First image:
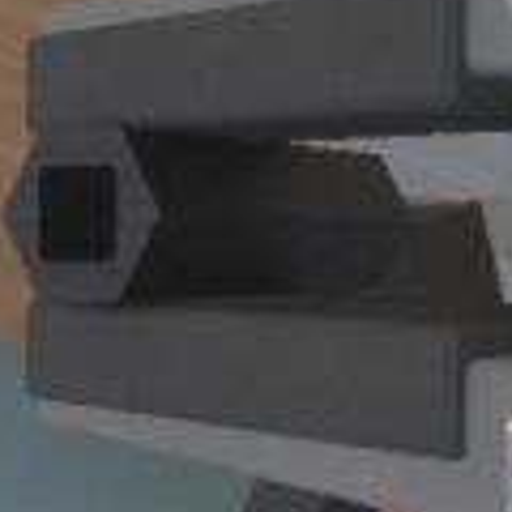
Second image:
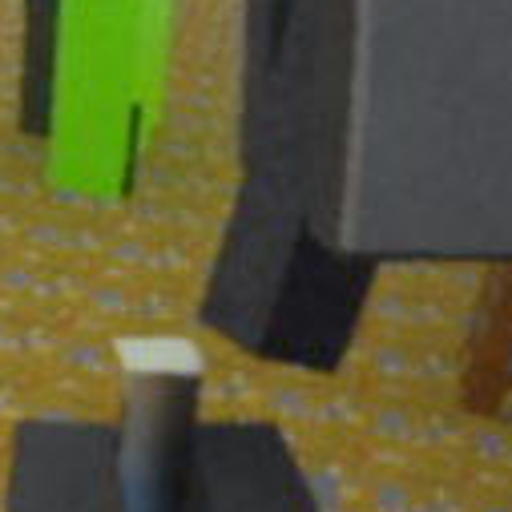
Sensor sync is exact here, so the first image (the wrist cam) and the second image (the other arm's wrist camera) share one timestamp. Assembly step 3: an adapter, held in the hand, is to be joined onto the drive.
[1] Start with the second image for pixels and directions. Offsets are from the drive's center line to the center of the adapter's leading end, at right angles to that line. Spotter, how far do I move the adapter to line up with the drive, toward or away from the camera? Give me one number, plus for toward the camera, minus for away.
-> +3.4 mm
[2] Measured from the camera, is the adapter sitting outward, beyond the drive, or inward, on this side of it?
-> Outward
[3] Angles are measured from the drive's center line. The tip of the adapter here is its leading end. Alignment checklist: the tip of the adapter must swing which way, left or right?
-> right
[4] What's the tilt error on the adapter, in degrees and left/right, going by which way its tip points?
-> 11° left
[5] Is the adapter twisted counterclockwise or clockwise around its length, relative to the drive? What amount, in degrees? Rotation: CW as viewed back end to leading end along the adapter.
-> 3° clockwise
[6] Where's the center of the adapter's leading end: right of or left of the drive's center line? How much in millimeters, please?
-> 8.9 mm right
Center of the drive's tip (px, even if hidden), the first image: (275, 229)
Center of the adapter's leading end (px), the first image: (345, 221)
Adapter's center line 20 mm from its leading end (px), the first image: (226, 218)
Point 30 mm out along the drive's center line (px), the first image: (28, 230)
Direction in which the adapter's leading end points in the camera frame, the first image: [0.61, 0.02, 0.80]
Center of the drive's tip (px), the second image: (158, 354)
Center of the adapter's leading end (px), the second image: (273, 338)
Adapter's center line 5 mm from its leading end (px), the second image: (293, 281)
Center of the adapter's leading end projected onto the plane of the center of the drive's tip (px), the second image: (270, 354)
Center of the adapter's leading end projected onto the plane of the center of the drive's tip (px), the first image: (356, 221)
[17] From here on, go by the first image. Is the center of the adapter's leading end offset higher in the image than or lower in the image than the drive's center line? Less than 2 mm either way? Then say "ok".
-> ok
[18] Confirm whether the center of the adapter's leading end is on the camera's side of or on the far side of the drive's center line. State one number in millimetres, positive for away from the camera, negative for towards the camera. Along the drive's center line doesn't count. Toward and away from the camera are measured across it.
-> -9.5
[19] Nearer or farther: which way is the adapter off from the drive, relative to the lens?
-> Nearer
